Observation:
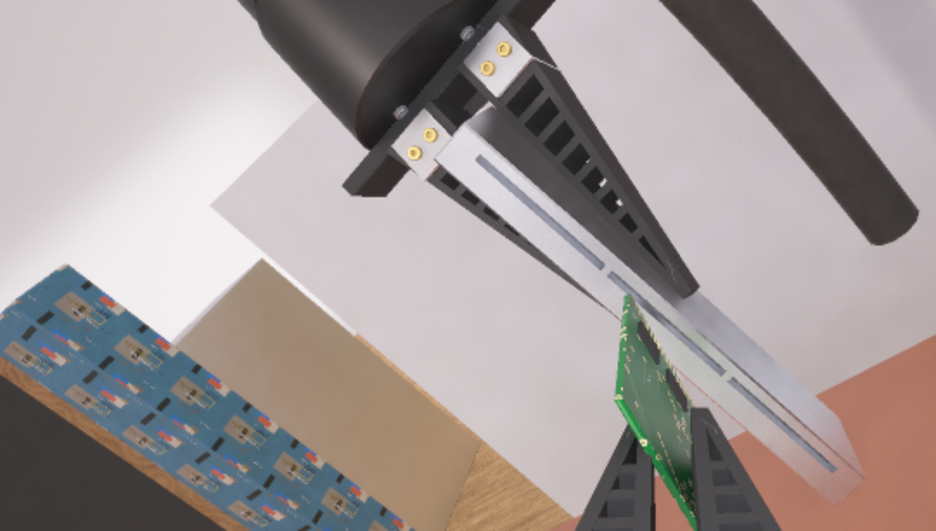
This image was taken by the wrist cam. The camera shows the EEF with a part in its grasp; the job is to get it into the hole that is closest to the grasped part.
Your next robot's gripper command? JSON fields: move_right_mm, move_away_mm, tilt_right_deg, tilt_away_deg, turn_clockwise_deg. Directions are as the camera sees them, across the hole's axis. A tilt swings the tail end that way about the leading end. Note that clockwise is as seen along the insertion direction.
{"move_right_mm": 0.1, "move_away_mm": 0.2, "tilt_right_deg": 0, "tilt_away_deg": 0, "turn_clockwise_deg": -19}
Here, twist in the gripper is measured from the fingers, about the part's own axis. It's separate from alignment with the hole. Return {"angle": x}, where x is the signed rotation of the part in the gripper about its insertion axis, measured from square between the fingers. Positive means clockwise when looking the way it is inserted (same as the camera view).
{"angle": -26}
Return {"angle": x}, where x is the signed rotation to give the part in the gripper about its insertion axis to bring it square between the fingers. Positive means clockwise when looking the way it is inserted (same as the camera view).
{"angle": 26}
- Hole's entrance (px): [668, 324]
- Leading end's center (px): [669, 367]
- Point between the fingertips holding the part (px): [672, 439]
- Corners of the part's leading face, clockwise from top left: [624, 296], [630, 293], [712, 434], [706, 437]
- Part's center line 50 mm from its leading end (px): [675, 473]
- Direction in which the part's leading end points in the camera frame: [-0.02, -0.30, 0.95]
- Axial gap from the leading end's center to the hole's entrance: 30.0 mm
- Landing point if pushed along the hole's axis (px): [667, 324]
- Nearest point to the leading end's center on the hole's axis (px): [670, 368]
